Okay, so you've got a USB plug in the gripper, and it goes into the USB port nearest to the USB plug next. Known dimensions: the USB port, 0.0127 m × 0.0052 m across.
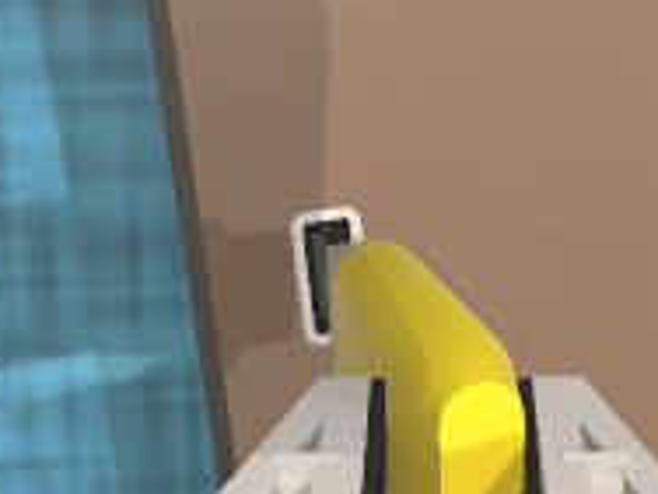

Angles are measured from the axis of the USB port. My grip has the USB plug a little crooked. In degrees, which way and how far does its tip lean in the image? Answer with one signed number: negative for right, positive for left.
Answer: 5°
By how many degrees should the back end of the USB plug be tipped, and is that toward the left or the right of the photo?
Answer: 5°, toward the left.
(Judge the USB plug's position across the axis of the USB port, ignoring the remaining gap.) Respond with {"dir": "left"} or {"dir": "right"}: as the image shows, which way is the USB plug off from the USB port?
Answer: {"dir": "right"}
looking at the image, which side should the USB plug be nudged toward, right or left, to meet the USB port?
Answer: left
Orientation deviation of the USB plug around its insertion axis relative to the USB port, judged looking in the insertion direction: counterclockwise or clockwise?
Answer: clockwise
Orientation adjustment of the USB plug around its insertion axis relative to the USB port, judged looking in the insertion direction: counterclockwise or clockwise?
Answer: counterclockwise
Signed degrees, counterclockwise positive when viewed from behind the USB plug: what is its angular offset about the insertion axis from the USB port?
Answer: -5
